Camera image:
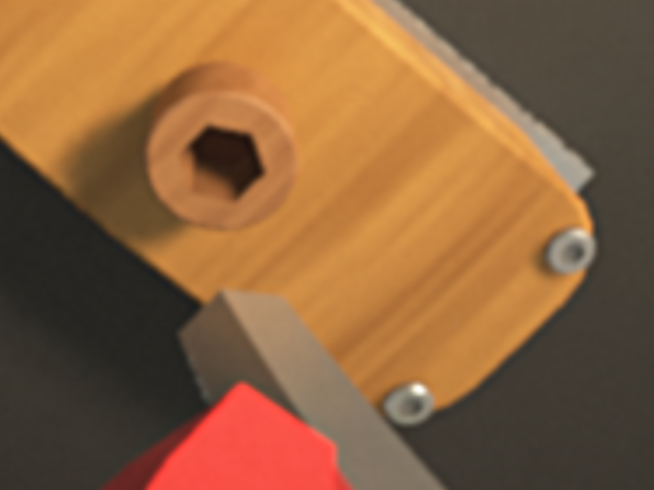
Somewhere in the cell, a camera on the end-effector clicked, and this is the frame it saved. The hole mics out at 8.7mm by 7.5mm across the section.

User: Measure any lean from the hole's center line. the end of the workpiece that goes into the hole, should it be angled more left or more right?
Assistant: right
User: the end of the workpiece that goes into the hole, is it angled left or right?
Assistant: left
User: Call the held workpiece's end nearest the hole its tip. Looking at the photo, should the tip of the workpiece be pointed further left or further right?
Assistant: It should be pointed further right.
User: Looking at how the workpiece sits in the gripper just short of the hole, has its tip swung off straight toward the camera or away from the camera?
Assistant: Its tip has swung 8° away from the camera.
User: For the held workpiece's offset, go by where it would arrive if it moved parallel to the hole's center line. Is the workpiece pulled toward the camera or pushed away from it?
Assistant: pulled
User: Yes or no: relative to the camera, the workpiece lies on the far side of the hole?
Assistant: No
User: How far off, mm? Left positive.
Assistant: -1 mm
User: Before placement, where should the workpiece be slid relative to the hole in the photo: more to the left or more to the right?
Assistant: It should be slid more to the left.
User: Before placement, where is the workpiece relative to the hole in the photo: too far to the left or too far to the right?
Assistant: It's too far to the right.
